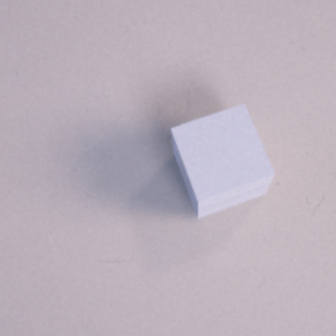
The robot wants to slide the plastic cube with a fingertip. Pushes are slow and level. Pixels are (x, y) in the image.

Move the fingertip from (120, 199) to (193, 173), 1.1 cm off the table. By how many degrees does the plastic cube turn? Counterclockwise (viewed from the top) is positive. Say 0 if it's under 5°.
0
